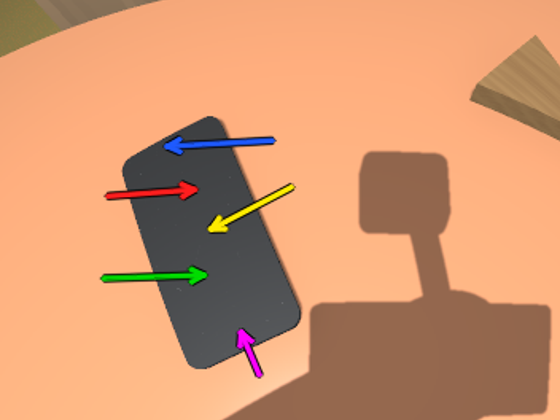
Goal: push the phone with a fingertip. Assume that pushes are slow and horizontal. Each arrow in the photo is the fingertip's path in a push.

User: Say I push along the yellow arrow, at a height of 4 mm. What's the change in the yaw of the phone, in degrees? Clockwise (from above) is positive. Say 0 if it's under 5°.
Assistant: 0
